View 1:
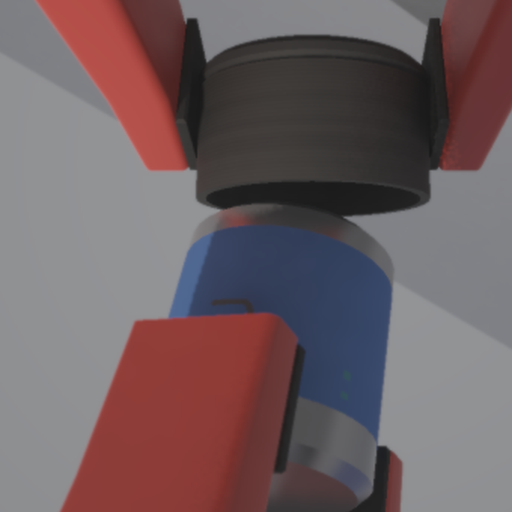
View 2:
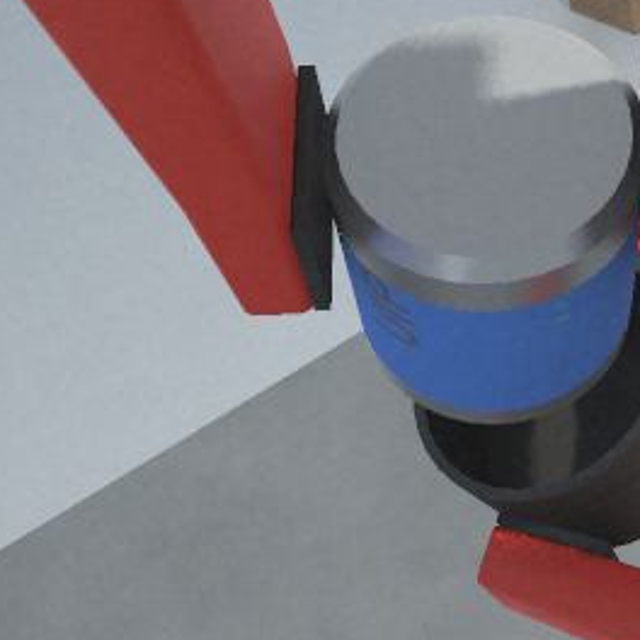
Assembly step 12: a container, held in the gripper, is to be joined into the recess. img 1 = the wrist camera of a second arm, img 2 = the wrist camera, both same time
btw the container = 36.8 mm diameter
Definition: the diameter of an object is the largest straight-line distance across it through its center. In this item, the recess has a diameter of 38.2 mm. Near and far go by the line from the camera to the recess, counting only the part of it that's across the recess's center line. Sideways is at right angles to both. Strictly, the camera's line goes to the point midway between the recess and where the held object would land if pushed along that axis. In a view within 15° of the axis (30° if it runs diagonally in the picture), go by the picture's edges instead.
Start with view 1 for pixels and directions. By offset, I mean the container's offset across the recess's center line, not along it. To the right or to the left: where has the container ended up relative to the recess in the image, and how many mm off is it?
To the left, 3.5 mm

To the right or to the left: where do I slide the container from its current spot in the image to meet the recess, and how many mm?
To the right, 3.5 mm

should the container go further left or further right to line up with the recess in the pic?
further right

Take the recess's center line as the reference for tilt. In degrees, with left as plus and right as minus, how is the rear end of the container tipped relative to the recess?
+8.8°

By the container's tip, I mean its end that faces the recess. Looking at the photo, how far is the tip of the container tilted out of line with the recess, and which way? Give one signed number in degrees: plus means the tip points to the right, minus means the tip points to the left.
8.8°

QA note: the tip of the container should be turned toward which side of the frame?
Left

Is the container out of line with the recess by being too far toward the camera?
No

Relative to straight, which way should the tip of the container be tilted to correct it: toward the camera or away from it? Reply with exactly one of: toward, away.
toward

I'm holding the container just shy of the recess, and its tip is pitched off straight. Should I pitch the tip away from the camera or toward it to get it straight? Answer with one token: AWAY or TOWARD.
TOWARD

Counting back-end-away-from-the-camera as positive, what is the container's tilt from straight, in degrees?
-25.4 degrees
